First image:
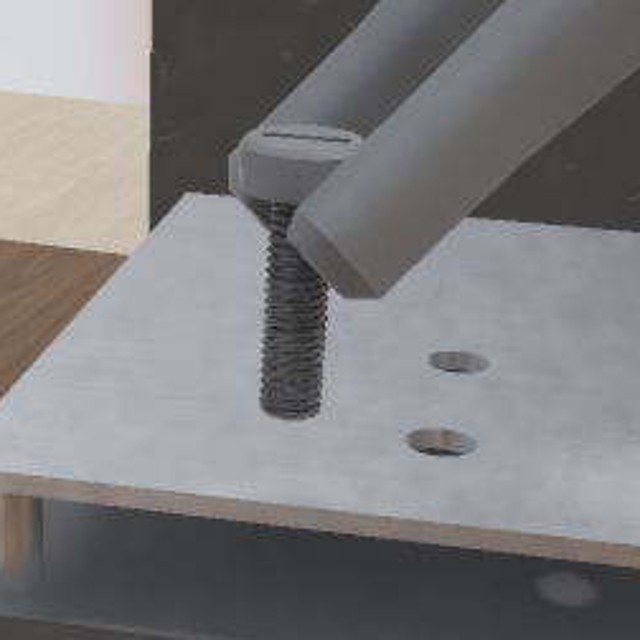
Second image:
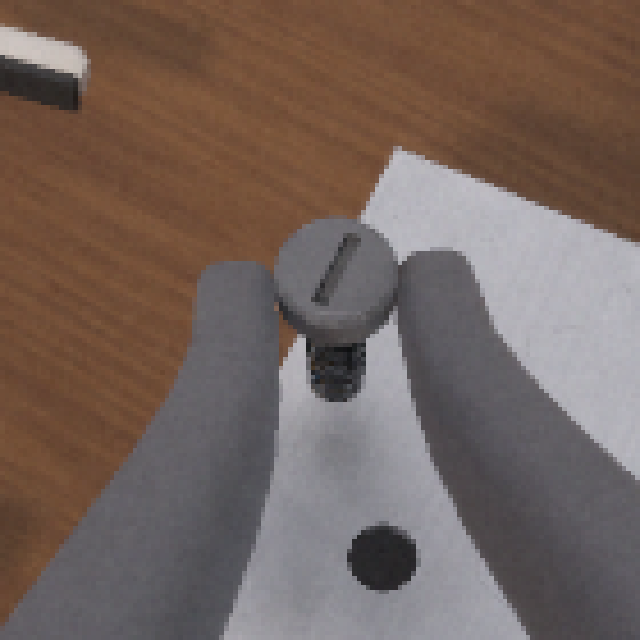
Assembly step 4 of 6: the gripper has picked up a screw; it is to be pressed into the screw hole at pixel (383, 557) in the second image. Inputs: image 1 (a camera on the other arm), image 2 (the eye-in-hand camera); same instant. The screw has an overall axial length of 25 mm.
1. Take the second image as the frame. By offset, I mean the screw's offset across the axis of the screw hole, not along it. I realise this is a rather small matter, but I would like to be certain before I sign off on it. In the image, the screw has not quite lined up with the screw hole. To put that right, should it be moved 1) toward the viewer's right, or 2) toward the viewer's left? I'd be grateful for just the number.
1
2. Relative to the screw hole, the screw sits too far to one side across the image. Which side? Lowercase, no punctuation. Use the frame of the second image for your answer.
left
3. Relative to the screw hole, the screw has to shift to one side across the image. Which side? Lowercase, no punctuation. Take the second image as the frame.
right
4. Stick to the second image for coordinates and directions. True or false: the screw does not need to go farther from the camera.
True
